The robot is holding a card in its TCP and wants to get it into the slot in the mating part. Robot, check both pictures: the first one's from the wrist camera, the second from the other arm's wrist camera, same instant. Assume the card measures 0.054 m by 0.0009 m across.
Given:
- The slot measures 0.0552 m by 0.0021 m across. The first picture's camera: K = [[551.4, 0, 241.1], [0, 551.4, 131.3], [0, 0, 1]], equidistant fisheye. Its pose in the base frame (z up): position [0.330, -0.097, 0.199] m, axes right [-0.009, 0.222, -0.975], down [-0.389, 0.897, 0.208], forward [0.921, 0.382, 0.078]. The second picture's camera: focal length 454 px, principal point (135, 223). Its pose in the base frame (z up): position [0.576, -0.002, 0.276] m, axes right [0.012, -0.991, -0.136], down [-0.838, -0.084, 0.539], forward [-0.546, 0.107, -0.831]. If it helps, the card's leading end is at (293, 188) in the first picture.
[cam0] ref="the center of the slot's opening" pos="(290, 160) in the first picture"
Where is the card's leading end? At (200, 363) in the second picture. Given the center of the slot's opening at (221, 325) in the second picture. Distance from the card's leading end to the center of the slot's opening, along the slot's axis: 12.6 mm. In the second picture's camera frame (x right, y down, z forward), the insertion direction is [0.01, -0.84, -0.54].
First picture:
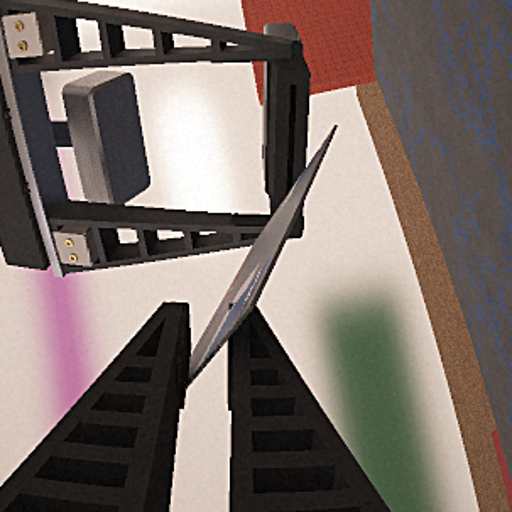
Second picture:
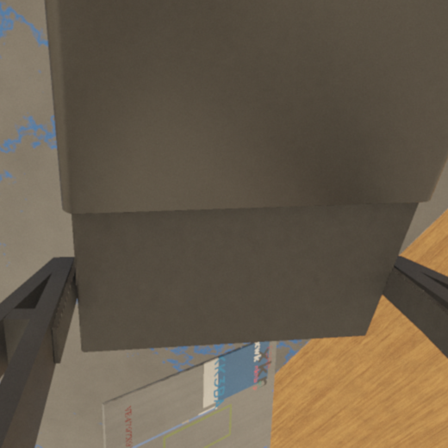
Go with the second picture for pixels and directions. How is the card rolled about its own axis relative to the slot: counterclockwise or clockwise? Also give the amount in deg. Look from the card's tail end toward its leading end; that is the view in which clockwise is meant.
clockwise, 28°

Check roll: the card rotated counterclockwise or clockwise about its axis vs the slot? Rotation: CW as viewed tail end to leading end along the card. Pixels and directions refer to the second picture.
clockwise

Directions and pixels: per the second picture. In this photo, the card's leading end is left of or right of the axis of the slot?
left

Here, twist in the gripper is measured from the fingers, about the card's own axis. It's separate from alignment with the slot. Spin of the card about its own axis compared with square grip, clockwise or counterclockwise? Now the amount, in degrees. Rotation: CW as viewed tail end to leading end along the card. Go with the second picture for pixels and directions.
clockwise, 28°

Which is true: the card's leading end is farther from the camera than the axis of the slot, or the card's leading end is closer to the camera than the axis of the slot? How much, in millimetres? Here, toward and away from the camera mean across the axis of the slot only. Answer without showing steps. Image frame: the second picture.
closer, 1.2 mm

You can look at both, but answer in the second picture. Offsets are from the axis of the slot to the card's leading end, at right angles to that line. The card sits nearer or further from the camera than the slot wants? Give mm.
Nearer, 1.2 mm.

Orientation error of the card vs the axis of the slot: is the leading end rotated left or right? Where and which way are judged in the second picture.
left

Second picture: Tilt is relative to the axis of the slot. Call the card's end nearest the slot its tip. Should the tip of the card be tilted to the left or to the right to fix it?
The tip should be tilted to the right.

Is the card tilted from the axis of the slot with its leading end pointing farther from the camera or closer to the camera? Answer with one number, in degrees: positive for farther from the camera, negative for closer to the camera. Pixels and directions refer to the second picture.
+17

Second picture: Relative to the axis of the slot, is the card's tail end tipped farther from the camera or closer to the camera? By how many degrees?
closer, 17°

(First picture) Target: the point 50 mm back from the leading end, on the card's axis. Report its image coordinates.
(246, 278)

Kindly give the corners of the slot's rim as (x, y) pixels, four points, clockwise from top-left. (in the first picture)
(290, 85), (296, 85), (290, 227), (284, 227)

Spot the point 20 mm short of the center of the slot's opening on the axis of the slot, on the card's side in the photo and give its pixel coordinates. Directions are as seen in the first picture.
(295, 189)

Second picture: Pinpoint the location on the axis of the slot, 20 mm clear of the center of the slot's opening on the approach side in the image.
(212, 382)

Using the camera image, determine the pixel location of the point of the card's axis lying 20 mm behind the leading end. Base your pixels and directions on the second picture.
(199, 433)

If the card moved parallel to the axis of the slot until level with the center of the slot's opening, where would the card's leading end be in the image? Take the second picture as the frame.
(205, 326)

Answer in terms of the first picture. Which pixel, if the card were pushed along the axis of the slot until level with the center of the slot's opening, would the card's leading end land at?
(290, 170)

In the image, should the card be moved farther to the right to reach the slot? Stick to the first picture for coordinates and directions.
Yes
